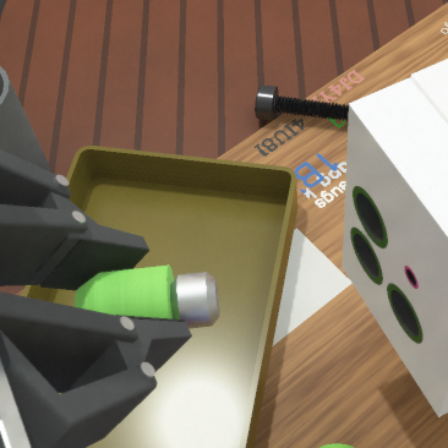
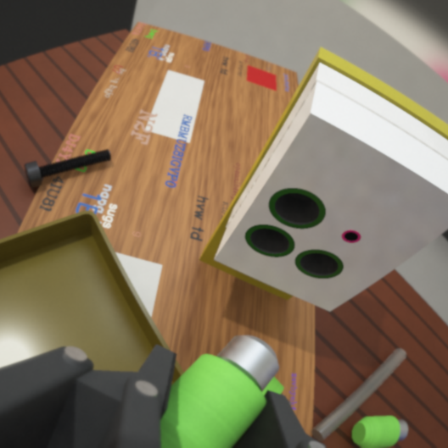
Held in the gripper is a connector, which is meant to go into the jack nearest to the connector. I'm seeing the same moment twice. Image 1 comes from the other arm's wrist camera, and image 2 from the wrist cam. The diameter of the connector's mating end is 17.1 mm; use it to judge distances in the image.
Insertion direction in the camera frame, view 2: [0.33, -0.69, 0.64]
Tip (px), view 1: [217, 298]
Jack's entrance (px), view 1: [369, 217]
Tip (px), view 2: [259, 349]
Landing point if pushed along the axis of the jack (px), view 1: [371, 225]
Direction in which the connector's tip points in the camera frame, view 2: [0.64, -0.48, 0.60]
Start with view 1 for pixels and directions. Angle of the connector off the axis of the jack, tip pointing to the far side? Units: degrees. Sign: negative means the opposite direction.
-10
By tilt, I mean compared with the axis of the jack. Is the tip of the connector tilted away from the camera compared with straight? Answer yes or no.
no
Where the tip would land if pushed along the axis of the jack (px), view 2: [295, 215]
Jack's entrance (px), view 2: [296, 209]
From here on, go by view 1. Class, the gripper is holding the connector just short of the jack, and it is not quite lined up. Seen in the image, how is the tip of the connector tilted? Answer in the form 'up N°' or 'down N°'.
down 19°
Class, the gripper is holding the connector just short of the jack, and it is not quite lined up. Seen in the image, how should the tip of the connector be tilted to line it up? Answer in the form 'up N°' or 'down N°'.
up 19°
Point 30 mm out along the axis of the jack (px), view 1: [288, 255]
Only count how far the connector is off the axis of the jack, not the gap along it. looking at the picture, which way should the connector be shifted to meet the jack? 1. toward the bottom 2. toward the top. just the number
2
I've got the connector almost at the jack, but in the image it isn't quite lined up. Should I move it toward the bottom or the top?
top
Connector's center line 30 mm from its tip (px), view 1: [121, 308]
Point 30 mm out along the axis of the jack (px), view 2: [280, 274]
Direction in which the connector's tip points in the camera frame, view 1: [0.99, -0.11, 0.02]
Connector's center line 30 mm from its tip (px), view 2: [194, 423]
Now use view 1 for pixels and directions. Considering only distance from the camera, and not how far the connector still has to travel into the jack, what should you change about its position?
Move it closer to the camera
